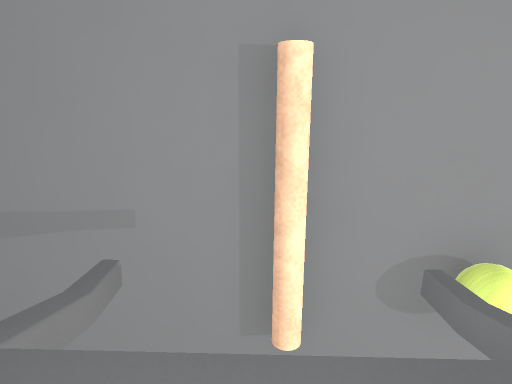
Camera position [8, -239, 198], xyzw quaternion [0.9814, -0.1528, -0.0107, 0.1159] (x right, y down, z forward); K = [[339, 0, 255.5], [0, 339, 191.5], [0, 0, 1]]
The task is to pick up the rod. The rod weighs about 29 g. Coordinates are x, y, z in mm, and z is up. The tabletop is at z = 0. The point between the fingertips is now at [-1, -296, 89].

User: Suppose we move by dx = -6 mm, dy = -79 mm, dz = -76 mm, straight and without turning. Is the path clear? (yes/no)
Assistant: yes

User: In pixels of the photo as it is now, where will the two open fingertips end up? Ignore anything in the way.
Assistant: [208, 330] and [377, 335]

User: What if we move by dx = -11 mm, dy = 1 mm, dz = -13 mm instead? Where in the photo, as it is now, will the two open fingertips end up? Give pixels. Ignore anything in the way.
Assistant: [105, 264] and [377, 272]

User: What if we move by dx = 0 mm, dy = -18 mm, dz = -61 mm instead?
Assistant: [177, 249] and [373, 255]
